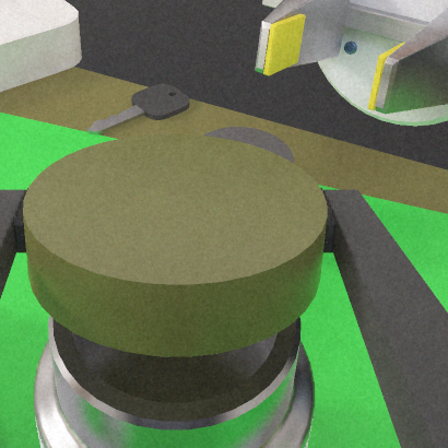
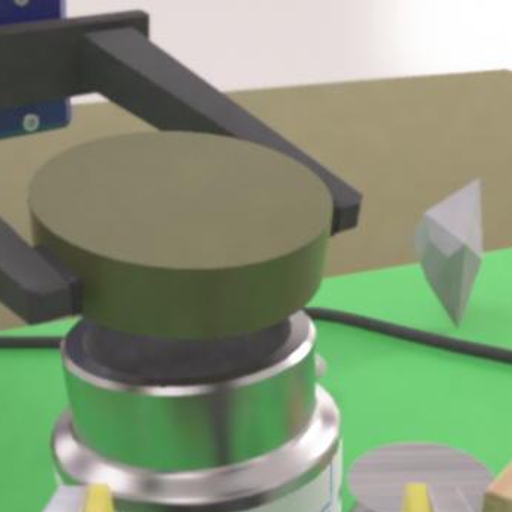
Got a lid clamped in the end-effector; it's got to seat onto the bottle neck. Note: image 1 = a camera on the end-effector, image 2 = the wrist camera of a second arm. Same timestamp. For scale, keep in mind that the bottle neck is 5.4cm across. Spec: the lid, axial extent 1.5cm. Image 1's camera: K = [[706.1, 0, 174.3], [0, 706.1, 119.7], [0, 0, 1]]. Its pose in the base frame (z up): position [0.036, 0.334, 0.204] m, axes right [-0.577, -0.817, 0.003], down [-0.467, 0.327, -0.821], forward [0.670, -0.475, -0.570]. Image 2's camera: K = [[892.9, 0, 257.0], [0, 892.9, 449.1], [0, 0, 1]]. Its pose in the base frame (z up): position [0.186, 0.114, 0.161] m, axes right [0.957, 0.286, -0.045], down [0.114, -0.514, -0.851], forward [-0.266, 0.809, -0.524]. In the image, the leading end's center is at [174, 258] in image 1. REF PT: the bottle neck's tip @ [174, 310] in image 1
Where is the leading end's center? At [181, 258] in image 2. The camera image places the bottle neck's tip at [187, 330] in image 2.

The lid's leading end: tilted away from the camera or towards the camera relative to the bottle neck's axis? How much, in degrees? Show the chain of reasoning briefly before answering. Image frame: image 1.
Leading end at [174, 258]
10 mm back along its center line: [175, 214]
If it were straight, that would be at [174, 221]
The difference has a component of 7.3 px away from the camera
At about 3.51 px/mm, that's 7.3 / 3.51 = 2.1 mm
Its top leans asin(2.1 / 10) = 12° that way, so its leading end points towards the camera
=> towards, 12°
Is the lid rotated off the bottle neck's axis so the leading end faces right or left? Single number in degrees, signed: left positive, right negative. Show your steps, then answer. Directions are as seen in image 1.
Leading end at [174, 258]
10 mm back along its center line: [175, 214]
If it were straight, that would be at [174, 221]
The difference has a component of 0.4 px right
At about 5.13 px/mm, that's 0.4 / 5.13 = 0.1 mm
Its top leans asin(0.1 / 10) = 1° that way, so its leading end points left
=> 1
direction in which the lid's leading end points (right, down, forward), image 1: [-0.01, 0.92, 0.39]
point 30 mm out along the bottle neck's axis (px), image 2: [174, 188]
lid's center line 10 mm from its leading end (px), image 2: [182, 213]
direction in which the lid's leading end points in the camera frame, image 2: [-0.08, 0.75, 0.66]
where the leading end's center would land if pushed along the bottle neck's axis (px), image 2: [188, 330]
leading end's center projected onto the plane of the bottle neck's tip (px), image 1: [174, 310]
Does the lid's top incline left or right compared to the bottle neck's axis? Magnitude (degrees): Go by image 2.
right, 6°
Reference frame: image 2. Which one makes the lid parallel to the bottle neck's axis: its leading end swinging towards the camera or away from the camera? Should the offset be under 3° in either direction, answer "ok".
towards
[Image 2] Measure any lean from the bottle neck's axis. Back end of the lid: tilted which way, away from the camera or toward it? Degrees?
Toward the camera, 10°
